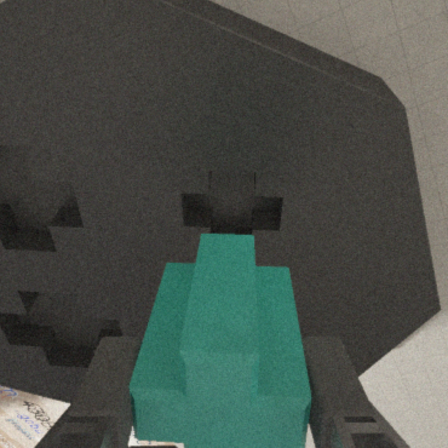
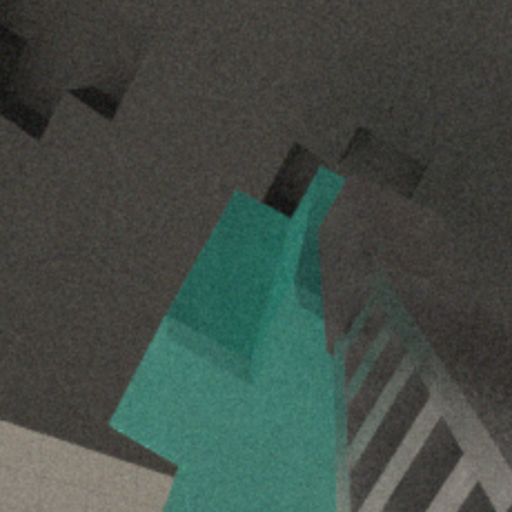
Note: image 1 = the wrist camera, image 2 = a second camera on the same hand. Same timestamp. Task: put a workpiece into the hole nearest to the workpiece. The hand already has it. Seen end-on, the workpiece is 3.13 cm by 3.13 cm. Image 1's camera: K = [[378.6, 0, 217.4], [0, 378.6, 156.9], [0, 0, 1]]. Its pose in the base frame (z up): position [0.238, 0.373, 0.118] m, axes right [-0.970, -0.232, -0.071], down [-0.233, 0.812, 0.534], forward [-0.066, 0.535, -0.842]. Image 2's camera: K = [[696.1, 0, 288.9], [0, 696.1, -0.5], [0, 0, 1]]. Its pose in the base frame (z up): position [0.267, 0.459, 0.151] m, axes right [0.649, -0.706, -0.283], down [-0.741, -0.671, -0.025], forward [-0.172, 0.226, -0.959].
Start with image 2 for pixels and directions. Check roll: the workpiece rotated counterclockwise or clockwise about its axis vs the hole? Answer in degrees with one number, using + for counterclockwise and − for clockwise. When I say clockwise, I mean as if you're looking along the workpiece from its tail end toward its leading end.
0.6
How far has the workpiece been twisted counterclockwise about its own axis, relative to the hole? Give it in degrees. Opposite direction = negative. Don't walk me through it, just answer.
0.6
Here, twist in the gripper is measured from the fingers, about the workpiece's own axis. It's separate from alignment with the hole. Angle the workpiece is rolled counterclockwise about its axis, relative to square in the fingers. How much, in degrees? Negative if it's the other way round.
0.0
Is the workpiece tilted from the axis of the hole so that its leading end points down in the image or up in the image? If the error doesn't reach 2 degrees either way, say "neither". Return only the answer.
Up
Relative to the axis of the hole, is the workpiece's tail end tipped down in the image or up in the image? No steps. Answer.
Down
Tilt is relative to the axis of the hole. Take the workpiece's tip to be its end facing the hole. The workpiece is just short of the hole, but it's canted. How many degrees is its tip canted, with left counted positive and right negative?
+9.7°
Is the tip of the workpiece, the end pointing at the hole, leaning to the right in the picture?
No
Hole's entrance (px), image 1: (231, 212)
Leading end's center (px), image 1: (227, 282)
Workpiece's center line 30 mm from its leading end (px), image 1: (220, 386)
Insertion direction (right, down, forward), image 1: [0.07, -0.53, 0.84]
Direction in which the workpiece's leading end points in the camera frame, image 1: [0.06, -0.36, 0.93]
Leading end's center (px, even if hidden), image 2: (311, 275)
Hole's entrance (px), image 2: (350, 221)
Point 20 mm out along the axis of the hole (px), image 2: (325, 256)
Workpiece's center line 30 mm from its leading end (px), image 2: (287, 409)
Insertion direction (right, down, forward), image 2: [0.28, 0.03, 0.96]
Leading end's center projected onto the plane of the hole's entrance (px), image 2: (350, 221)
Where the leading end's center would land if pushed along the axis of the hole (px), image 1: (231, 212)
